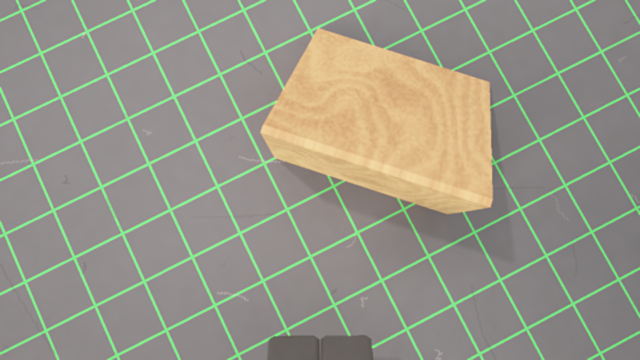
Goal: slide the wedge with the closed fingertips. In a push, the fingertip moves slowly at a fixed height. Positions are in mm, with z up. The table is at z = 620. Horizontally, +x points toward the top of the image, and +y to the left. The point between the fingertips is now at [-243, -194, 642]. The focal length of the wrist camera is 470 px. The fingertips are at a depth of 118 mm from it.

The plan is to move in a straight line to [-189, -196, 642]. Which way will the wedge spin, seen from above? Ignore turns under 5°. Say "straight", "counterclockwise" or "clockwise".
clockwise

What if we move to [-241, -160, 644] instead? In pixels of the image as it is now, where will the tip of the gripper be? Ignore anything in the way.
[184, 338]
